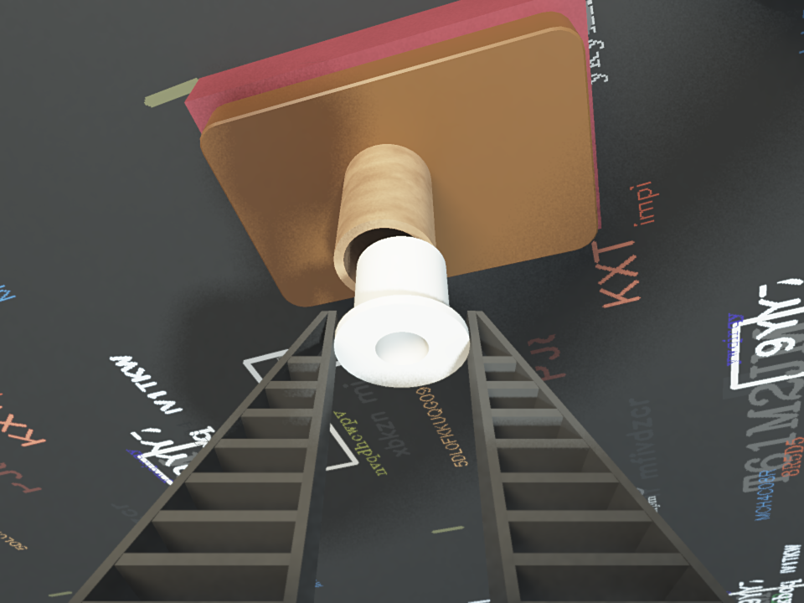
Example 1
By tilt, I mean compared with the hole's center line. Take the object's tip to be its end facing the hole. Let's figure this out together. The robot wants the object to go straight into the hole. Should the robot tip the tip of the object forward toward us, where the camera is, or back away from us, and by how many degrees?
Back away from us, 5.1 degrees.
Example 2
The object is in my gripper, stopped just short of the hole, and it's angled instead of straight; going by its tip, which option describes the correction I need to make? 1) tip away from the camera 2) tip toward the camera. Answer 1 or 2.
1
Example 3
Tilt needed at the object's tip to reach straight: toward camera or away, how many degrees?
Away, 5.1°
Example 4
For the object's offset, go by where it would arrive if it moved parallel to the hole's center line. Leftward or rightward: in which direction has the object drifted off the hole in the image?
Rightward
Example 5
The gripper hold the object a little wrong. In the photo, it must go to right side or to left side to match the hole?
Left side
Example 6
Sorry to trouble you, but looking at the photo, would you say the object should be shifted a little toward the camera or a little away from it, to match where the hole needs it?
away
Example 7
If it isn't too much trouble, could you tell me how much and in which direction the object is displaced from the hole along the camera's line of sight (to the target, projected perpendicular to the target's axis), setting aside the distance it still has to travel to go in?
5.2 mm toward the camera
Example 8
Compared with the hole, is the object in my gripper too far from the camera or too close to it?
It's too close to the camera.
